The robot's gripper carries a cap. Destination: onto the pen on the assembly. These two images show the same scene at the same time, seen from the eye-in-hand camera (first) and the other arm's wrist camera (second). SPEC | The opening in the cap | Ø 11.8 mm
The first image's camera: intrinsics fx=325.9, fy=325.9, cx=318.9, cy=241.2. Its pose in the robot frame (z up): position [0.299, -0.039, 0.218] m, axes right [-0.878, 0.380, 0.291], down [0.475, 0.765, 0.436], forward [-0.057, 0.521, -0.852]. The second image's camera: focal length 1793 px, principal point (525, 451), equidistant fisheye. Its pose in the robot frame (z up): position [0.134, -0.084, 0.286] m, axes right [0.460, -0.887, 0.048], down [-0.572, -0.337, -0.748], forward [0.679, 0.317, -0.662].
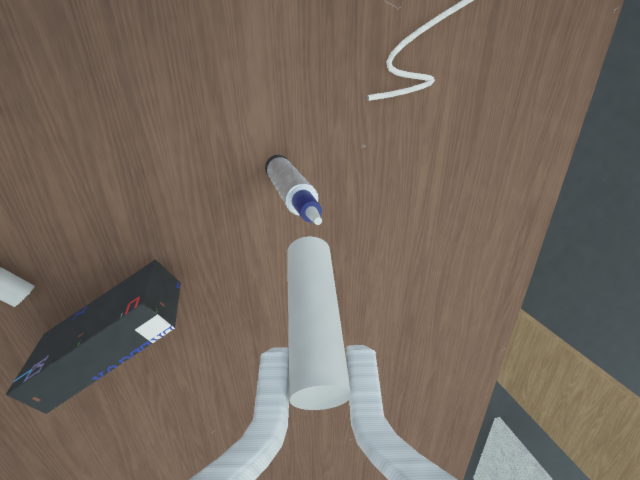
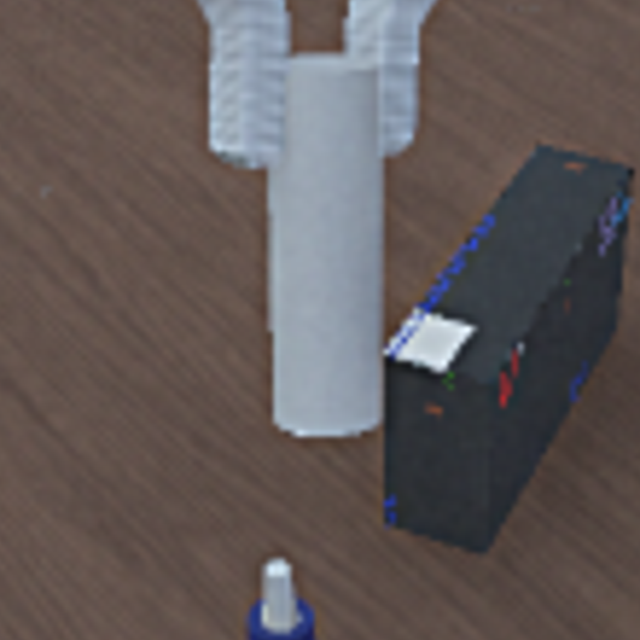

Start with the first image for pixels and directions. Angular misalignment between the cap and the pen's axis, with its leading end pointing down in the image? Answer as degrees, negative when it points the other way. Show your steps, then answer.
Leading end at (308, 251)
50 mm back along its center line: (320, 394)
If it were straight, that would be at (365, 352)
The difference has a component of 42.1 px down in the image
At about 2.95 px/mm, that's 42.1 / 2.95 = 14.3 mm
Its rear end leans asin(14.3 / 50) = 17° that way, so its leading end points up in the image
Answer: -17

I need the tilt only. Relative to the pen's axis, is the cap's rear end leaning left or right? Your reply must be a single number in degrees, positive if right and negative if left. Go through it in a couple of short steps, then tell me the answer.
Leading end at (308, 251)
50 mm back along its center line: (320, 394)
If it were straight, that would be at (365, 352)
The difference has a component of 40.3 px left
At about 4.04 px/mm, that's 40.3 / 4.04 = 10.0 mm
Its rear end leans asin(10.0 / 50) = 12° that way, so its leading end points right
Answer: -12

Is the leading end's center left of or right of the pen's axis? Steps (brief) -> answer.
Leading end at (308, 251), pen at (318, 221)
Gap along the axis ≈ 23.2 mm
Pushed straight on, it lands at (294, 226)
Its miss has a component of 24.3 px left
Scale that way ≈ 2.3 px/mm
Offset = 24.3 / 2.3 = 10.6 mm
Answer: left

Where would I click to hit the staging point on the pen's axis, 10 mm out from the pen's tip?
(325, 230)

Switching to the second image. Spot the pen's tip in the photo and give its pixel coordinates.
(277, 568)

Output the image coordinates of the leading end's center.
(327, 419)

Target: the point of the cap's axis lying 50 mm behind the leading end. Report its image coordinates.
(323, 71)

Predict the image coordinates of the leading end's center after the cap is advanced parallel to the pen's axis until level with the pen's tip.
(331, 535)

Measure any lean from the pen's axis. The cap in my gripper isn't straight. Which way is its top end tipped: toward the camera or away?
Away from the camera.

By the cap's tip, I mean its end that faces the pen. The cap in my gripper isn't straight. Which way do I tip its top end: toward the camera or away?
Toward the camera.
